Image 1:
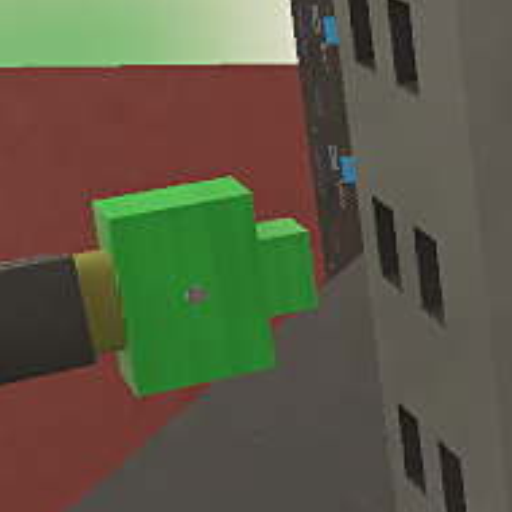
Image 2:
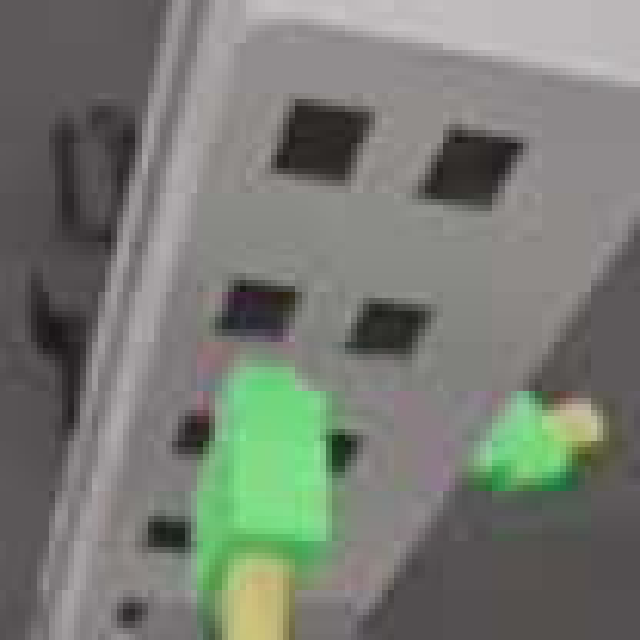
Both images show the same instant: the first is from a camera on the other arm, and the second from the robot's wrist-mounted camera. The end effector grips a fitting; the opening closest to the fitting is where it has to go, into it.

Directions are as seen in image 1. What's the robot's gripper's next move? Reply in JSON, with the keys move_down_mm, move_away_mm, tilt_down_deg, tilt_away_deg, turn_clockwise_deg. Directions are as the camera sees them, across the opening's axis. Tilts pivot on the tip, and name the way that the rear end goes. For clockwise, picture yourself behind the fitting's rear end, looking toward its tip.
{"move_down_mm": -0.2, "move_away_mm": 0.2, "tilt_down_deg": 0, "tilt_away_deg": 0, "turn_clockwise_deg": 0}

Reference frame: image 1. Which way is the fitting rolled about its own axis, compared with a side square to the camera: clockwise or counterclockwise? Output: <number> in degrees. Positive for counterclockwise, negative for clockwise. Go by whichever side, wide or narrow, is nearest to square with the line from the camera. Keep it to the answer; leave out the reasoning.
-17.5
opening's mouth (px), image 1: [387, 244]
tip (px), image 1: [305, 261]
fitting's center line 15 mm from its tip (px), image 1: [181, 286]
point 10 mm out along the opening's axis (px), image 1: [307, 259]
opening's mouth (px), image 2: [257, 311]
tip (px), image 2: [257, 390]
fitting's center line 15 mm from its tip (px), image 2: [254, 514]
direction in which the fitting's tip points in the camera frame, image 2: [0.00, -0.83, 0.56]
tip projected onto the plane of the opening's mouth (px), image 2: [258, 312]
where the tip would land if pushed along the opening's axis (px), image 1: [387, 245]
